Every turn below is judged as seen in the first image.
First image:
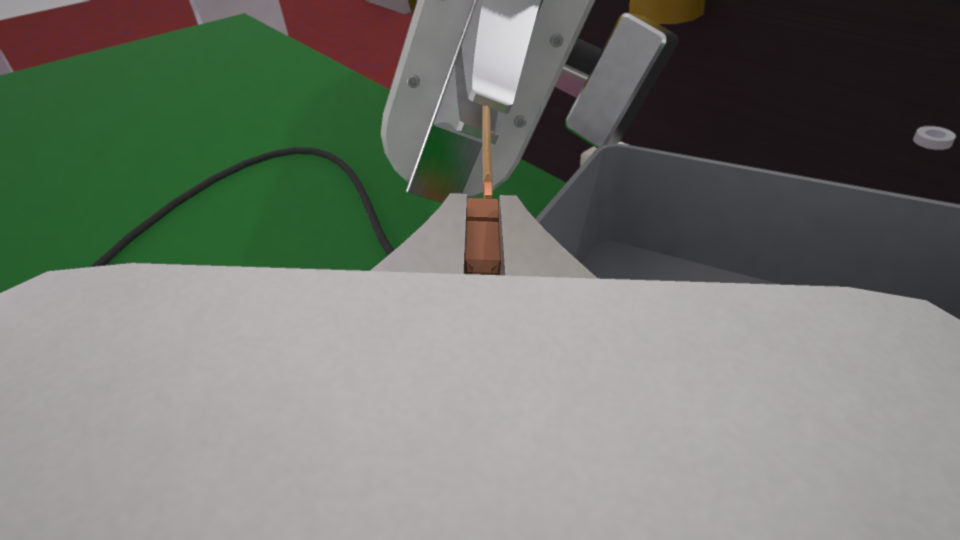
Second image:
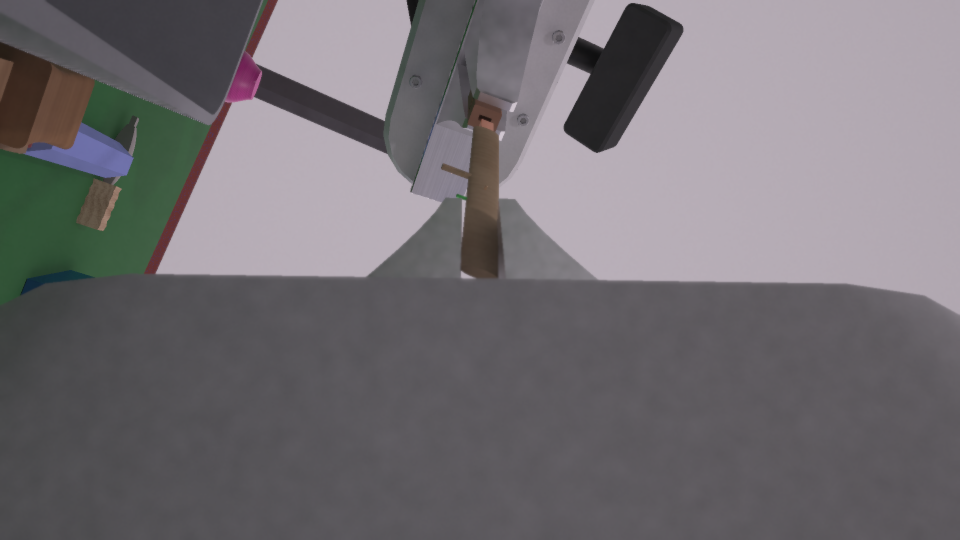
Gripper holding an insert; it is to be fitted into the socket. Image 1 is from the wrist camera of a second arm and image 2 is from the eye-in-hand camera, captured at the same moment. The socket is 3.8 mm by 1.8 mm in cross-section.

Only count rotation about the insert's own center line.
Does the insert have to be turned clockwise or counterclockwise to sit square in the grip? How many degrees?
20° clockwise
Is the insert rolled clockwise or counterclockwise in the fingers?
counterclockwise
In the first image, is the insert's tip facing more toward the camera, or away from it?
toward
